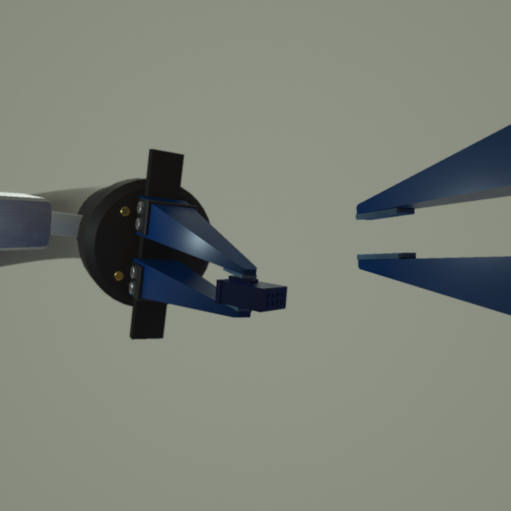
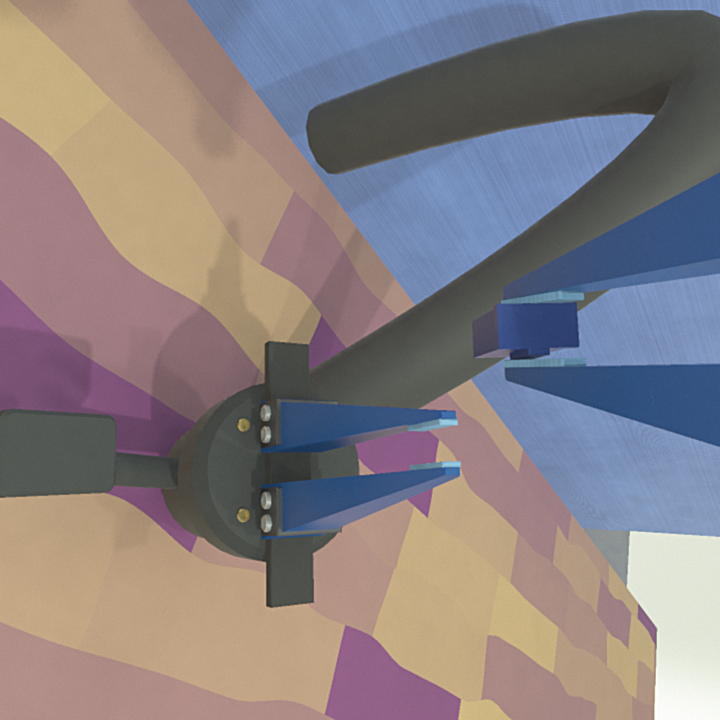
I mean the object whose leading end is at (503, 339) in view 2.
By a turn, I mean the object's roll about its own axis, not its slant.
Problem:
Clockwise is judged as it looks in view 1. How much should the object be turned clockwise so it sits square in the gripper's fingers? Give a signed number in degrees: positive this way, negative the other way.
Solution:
0
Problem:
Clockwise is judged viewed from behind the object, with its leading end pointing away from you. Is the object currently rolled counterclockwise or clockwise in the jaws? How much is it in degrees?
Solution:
0 degrees
